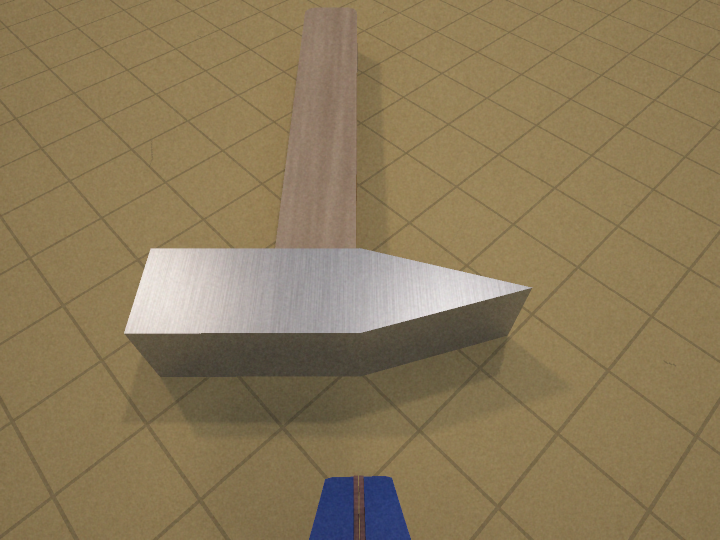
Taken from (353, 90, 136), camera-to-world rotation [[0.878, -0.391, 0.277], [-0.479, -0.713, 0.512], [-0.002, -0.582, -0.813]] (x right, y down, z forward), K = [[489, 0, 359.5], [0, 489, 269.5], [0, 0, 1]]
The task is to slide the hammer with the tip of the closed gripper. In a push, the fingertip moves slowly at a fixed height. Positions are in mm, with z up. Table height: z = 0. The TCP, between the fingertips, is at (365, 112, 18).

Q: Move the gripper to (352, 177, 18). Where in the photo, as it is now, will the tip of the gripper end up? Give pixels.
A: (212, 293)

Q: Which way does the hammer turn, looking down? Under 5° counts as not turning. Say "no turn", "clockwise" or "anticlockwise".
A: clockwise
